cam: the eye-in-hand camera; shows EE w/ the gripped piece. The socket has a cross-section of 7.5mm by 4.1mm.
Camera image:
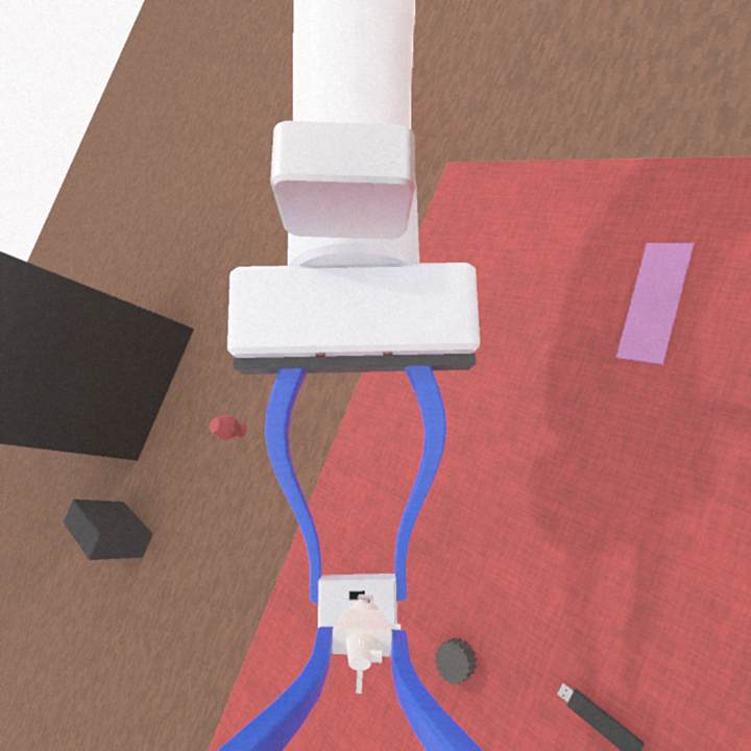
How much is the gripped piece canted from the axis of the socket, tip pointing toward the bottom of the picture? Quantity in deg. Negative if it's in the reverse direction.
0
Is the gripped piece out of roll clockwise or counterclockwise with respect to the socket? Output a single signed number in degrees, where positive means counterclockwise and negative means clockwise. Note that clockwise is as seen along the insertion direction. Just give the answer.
-4
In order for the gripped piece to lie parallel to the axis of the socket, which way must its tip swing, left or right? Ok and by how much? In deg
0°
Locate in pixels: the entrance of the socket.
(357, 595)
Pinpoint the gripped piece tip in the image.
(365, 598)
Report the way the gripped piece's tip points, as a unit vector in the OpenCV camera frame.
[0.00, 0.25, 0.97]
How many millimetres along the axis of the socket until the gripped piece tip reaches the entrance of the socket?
Can't tell exactly from nearly end-on: roughly 0 to 22 mm. A look from the side would help.
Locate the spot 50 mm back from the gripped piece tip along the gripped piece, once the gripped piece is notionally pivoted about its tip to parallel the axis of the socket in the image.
(362, 630)
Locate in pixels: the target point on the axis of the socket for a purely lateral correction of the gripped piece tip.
(356, 599)
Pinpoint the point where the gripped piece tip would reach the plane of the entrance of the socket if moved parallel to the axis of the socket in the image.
(366, 594)
